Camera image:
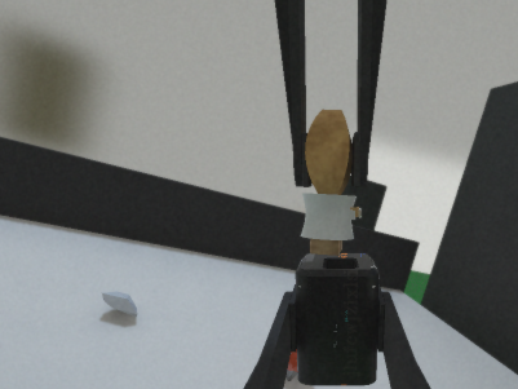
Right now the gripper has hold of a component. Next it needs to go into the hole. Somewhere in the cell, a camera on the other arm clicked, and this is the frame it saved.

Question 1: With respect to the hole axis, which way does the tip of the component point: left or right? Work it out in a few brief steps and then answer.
Tip at (326, 251)
50 mm back along its center line: (333, 128)
If it were straight, that would be at (326, 126)
The difference has a component of 7.0 px right
At about 2.52 px/mm, that's 7.0 / 2.52 = 2.8 mm
Its tail end leans asin(2.8 / 50) = 3° that way, so its tip points left
=> Left

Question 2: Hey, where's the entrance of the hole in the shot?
(340, 262)

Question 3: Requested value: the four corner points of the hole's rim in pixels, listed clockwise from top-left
(325, 258), (355, 258), (357, 268), (324, 268)

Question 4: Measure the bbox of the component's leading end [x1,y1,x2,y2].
[310, 248, 341, 255]

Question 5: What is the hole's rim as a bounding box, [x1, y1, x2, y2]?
[324, 258, 357, 268]

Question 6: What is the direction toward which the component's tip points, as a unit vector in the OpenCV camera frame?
[-0.06, 0.99, 0.13]

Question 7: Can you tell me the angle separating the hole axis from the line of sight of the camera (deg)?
77

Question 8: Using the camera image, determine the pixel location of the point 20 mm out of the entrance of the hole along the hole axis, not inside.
(340, 215)

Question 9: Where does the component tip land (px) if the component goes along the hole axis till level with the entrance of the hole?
(326, 262)
